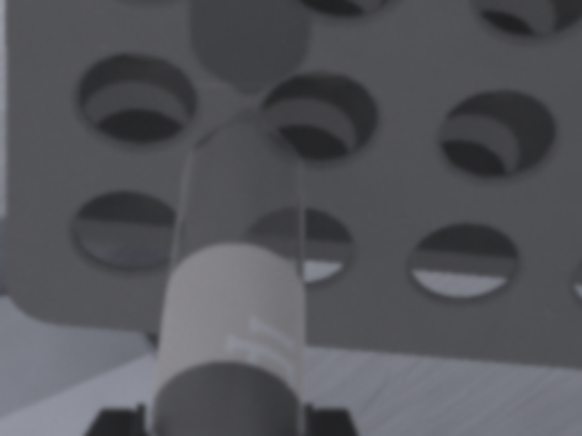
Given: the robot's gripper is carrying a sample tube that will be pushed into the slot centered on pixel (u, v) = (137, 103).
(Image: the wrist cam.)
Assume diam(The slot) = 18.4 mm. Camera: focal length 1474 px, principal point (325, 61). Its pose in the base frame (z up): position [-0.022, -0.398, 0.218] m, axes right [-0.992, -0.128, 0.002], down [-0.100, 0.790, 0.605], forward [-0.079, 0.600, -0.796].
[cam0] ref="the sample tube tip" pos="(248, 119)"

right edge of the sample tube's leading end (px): (262, 121)
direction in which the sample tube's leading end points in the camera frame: [-0.01, -0.49, 0.87]
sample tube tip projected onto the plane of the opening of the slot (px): (249, 96)
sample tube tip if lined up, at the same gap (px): (133, 127)
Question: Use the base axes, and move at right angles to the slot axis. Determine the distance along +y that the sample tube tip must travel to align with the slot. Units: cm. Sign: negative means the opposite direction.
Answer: 0.4
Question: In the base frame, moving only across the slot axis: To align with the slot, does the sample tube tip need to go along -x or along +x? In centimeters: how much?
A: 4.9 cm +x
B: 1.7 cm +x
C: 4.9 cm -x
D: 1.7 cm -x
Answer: B
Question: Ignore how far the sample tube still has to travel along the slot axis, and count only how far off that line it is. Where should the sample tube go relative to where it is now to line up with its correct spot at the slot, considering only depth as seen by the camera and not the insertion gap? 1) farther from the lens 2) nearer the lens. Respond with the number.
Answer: 1
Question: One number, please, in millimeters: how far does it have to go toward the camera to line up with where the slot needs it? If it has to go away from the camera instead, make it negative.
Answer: -4 mm
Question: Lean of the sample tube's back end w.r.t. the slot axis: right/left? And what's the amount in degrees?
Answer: 1 degree left
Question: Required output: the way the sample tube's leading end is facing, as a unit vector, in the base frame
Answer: [-0.01, 0.13, -0.99]
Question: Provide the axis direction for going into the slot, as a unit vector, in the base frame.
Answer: [0.00, 0.00, -1.00]
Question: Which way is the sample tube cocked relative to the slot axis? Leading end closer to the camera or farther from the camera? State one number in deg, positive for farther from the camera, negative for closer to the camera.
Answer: 8
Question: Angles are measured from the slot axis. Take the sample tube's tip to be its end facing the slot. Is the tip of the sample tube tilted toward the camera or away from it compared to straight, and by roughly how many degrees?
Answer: Away from the camera, 8°
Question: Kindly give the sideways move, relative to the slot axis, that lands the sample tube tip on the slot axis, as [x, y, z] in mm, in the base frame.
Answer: [17.1, 3.7, 0.0]
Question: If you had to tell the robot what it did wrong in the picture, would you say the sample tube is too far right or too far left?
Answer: I'd say it's too far right.
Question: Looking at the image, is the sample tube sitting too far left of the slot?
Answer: No
